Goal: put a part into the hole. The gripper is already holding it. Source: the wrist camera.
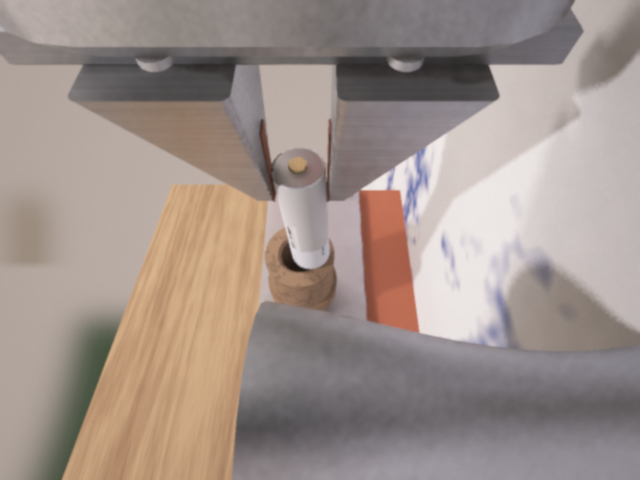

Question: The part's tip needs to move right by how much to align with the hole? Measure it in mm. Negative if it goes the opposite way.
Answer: -4.4
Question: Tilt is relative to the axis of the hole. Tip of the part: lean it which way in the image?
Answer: Left
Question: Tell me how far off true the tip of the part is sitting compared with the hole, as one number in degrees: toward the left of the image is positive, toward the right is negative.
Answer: -3°
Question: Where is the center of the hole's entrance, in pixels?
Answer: (299, 253)
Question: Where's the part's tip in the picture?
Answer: (311, 252)
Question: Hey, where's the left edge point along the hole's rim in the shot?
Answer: (280, 255)
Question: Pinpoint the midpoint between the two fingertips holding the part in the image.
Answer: (301, 195)
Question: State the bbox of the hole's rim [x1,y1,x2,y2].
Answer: [280, 237, 318, 271]
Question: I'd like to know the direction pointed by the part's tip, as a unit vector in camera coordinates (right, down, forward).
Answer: [0.04, 0.47, 0.88]
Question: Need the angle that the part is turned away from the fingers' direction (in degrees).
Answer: 3
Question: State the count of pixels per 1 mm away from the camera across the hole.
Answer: 2.3
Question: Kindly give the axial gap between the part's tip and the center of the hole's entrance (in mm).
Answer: 1.5
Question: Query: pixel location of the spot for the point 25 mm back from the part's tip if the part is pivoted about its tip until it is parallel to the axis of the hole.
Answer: (309, 217)
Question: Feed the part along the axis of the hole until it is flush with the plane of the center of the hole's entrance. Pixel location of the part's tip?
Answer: (311, 253)
